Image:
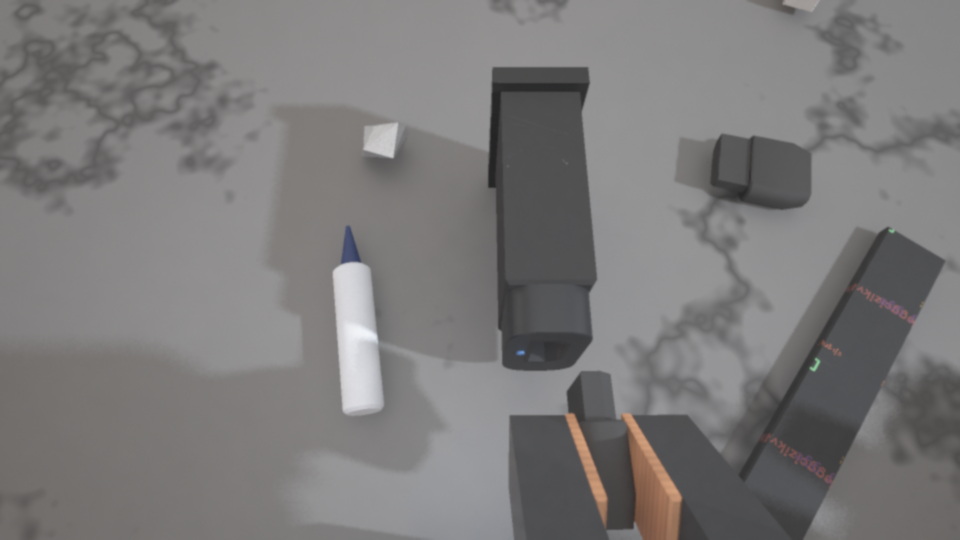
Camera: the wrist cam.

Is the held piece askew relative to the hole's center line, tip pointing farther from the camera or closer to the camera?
Farther
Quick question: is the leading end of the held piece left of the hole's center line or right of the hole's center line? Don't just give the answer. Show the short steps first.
Tip at (588, 380), hole at (546, 352)
Gap along the axis ≈ 8.8 mm
Pushed straight in, it lands at (585, 344)
Its miss has a component of 39.2 px right
Scale that way ≈ 4.12 px/mm
Offset = 39.2 / 4.12 = 9.5 mm
So: Right
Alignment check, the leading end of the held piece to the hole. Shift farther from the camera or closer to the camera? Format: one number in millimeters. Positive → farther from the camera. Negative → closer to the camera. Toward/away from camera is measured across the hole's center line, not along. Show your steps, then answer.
Tip at (588, 380), hole at (546, 352)
Gap along the axis ≈ 8.8 mm
Pushed straight in, it lands at (585, 344)
Its miss has a component of 6.4 px closer to the camera
Scale that way ≈ 1.01 px/mm
Offset = 6.4 / 1.01 = 6.3 mm
So: 6.3
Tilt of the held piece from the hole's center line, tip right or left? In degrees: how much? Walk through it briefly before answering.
Tip at (588, 380)
20 mm back along its center line: (598, 472)
If it were straight, that would be at (595, 472)
The difference has a component of 2.7 px right
At about 4.68 px/mm, that's 2.7 / 4.68 = 0.6 mm
Its rear end leans asin(0.6 / 20) = 2° that way, so its tip points left
So: Left, 2°
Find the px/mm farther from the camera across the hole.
1.0
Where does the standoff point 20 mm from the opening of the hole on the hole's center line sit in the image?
(550, 434)
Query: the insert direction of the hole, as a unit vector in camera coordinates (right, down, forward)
[0.00, -0.92, 0.38]
